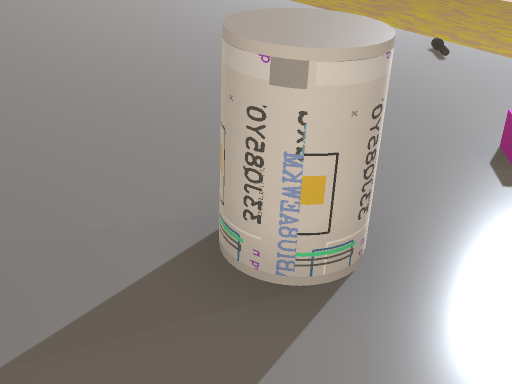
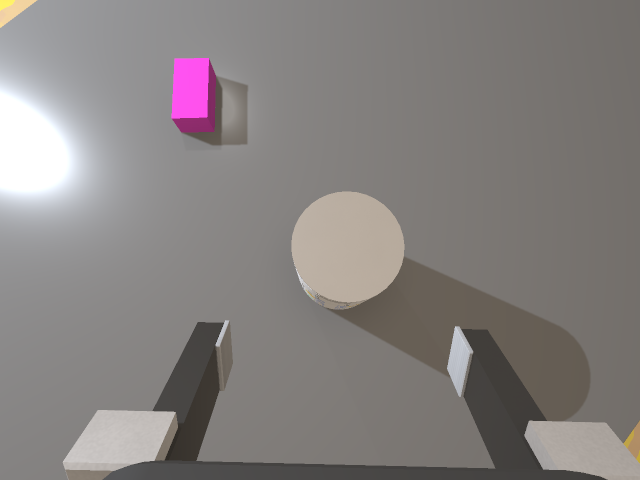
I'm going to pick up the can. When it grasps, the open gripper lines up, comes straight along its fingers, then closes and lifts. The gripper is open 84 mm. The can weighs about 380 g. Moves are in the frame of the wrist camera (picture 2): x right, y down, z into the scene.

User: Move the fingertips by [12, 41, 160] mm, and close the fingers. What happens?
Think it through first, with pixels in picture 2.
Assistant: Open fingertips: [292, 341] and [397, 344]
Their height above the table: 39 mm
Way in: clear.
Between the pads: nothing. They close 24 mm to the side of it.
Answer: The fingers miss it, and close on air.
